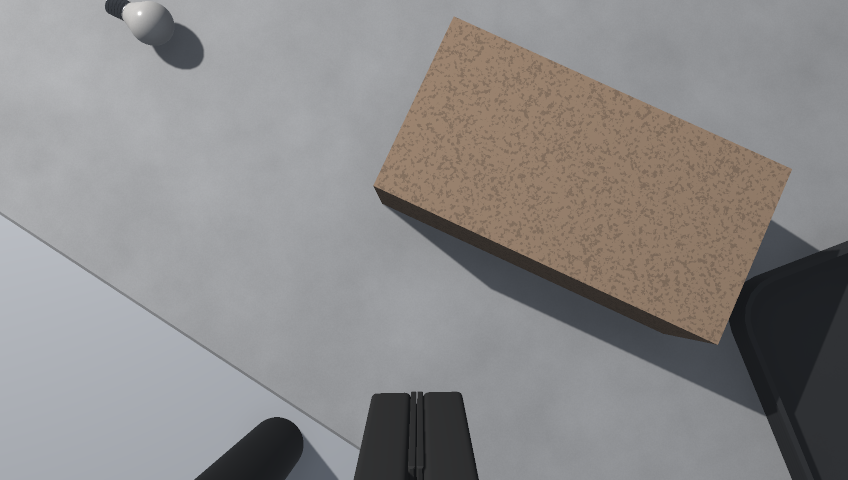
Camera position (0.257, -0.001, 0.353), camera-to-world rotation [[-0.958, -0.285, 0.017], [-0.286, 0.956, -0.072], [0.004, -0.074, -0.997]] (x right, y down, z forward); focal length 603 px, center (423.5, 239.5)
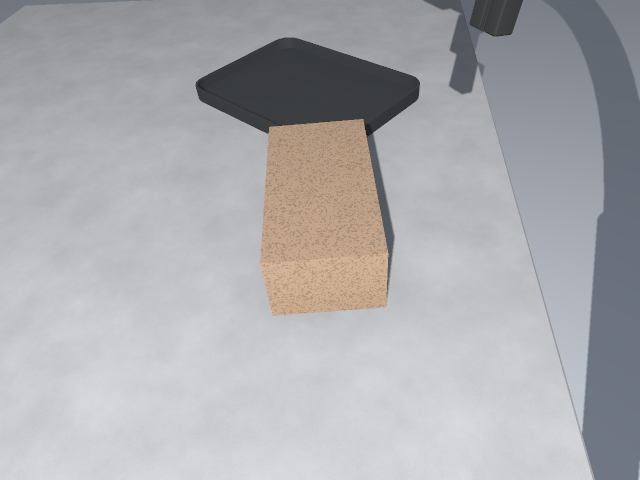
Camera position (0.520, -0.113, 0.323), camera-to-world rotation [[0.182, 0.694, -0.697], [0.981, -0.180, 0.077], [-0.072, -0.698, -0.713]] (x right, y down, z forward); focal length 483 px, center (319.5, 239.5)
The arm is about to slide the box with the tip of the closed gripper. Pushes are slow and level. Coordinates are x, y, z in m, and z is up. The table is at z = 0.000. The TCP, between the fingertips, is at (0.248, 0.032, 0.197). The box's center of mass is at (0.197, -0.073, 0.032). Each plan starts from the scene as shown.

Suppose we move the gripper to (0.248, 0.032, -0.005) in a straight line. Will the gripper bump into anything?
Yes

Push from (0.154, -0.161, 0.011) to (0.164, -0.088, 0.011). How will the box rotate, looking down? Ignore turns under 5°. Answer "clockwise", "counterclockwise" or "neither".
clockwise

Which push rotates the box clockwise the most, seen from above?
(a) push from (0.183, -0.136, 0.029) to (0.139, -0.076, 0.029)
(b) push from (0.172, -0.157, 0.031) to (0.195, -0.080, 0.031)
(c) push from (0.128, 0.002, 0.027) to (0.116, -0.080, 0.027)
(a)
